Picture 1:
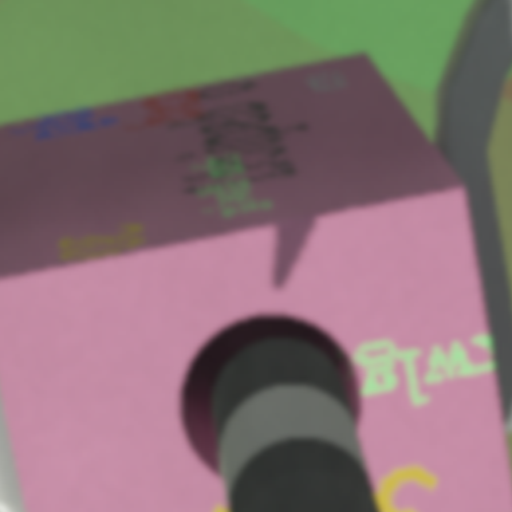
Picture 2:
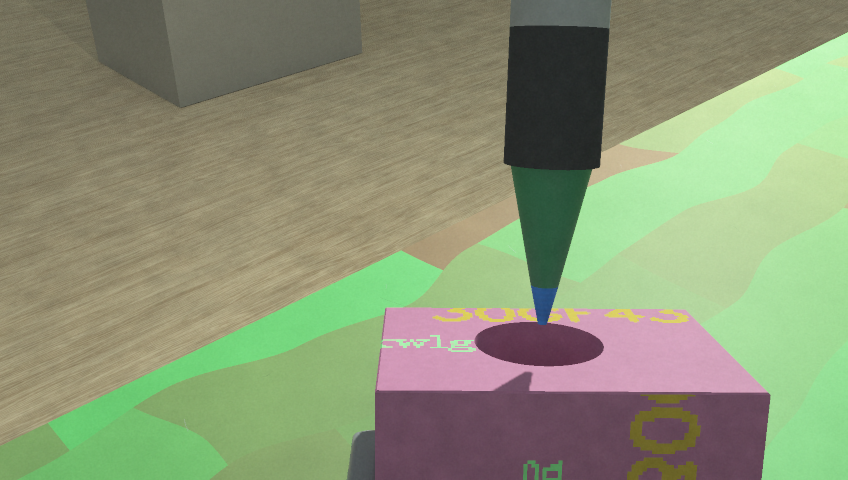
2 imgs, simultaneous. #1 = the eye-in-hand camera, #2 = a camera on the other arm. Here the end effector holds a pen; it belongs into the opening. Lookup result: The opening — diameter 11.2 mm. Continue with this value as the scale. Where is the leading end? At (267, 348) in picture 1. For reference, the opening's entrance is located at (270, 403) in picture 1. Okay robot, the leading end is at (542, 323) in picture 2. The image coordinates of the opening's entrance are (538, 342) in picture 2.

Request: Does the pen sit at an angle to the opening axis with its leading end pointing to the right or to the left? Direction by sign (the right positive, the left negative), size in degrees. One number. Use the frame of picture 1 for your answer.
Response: 0.7
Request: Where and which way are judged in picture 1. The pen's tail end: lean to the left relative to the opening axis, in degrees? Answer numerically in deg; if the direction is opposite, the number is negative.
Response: 0.7
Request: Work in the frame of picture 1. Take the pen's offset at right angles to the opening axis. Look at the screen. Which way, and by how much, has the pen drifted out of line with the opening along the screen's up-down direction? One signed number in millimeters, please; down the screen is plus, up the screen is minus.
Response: -4.1 mm
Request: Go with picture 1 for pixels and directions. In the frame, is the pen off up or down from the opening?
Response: up
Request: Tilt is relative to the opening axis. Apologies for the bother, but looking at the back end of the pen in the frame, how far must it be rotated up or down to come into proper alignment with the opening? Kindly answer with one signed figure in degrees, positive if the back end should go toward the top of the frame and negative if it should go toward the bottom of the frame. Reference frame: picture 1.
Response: +1.6°
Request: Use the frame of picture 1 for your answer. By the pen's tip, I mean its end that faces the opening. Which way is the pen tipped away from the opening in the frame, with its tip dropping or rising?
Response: rising
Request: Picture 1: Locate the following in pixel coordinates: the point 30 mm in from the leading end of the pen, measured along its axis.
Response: (297, 488)
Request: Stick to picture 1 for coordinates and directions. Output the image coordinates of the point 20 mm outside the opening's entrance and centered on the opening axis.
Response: (294, 485)
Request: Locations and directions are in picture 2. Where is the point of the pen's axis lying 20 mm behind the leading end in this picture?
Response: (556, 74)
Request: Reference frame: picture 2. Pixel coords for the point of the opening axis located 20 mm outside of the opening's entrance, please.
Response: (548, 111)
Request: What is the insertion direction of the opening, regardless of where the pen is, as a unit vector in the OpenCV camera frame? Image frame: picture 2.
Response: [-0.01, 0.97, 0.23]
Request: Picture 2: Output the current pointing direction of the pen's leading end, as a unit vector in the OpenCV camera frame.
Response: [-0.03, 0.98, 0.20]
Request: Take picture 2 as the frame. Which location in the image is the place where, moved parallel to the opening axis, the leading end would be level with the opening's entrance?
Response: (540, 359)
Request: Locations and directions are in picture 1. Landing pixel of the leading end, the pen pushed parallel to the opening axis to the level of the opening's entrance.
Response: (264, 337)
